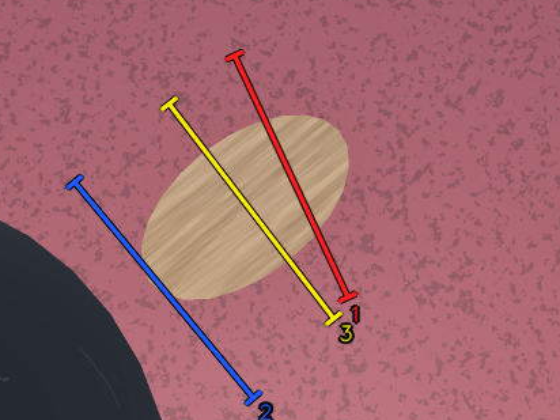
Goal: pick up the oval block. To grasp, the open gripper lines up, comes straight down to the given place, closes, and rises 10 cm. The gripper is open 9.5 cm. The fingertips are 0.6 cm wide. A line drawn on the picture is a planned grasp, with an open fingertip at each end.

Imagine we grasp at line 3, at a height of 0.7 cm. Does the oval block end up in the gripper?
Yes
